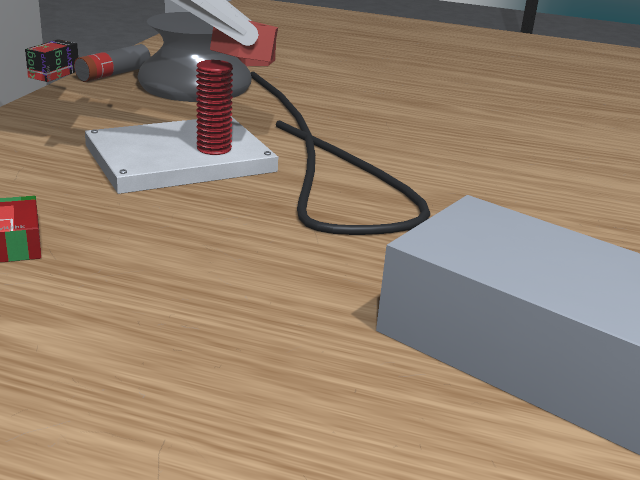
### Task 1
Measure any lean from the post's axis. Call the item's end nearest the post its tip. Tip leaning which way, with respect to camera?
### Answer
Toward the camera.
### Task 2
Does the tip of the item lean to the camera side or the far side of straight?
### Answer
It leans to the camera side, by 9°.
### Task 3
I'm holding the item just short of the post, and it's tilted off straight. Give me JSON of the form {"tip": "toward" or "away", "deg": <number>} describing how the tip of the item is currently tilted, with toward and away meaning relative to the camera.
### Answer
{"tip": "toward", "deg": 9}
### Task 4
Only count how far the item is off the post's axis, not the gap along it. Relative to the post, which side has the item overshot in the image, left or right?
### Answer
Right
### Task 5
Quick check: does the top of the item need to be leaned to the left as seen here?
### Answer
Yes.
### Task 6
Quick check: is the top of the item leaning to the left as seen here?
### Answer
No.
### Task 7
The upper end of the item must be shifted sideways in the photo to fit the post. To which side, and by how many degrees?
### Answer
Left, 8°
